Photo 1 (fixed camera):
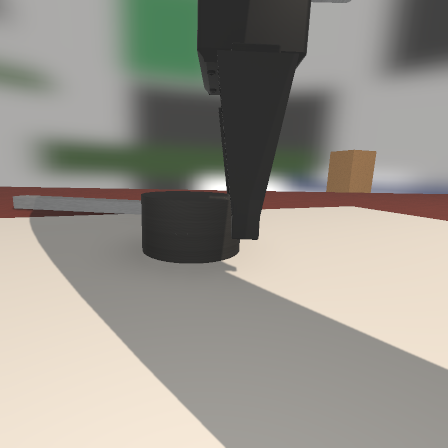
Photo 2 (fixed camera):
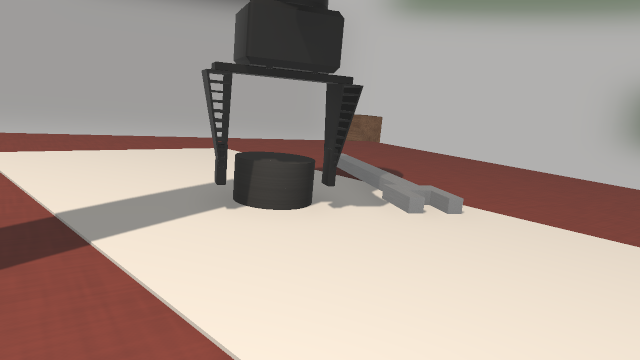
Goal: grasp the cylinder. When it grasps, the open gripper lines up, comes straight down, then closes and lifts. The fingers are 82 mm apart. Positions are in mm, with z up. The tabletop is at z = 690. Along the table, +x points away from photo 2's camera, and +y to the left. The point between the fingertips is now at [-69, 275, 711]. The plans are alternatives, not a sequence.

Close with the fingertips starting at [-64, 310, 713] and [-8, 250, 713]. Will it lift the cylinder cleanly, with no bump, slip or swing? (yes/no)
yes

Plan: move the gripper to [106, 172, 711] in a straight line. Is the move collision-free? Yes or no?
No

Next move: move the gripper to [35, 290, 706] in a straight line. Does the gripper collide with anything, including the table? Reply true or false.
false

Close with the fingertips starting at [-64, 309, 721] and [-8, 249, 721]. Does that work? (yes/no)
yes

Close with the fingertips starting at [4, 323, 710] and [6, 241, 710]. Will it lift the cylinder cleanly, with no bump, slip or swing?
No.

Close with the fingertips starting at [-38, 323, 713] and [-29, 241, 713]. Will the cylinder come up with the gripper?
Yes

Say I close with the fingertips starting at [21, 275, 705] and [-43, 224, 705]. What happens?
A finger catches its edge, and pushes it aside.

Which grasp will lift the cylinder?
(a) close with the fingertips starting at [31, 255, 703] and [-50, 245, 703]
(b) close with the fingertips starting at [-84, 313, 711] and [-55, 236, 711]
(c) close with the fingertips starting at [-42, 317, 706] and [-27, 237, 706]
(c)

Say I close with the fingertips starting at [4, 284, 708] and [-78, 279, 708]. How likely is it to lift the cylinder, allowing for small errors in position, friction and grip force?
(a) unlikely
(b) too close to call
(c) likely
c

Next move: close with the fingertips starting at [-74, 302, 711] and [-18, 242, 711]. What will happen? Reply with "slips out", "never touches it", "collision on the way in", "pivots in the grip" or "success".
success
